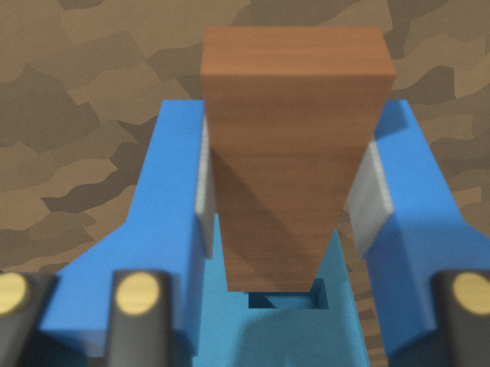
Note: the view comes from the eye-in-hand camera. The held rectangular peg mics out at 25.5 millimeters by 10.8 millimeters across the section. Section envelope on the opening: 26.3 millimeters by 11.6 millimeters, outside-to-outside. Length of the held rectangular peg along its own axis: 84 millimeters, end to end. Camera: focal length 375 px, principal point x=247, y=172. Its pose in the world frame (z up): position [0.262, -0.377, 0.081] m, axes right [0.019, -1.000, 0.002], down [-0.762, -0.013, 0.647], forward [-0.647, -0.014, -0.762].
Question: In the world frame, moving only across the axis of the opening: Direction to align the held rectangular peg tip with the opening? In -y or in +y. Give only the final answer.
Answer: -y
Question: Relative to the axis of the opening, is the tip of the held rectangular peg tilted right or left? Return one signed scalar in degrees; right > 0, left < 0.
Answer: -1
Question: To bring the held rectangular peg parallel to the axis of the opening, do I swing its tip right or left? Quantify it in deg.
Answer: right, 1 degree
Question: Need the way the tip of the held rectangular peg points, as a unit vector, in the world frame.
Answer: [-0.97, -0.02, -0.23]
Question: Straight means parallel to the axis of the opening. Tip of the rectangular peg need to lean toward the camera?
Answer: Yes
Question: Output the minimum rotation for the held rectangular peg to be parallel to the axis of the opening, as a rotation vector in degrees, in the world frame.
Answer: [0, 14, -1]
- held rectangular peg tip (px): x=268, y=274
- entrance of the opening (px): x=287, y=292
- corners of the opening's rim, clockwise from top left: x=248, y=277, x=323, y=278, x=329, y=309, x=248, y=308
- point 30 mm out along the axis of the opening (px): x=296, y=234
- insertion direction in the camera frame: [-0.02, 0.76, 0.65]
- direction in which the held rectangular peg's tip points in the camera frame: [0.00, 0.59, 0.81]
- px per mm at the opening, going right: 3.0
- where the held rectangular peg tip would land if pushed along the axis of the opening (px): x=266, y=292
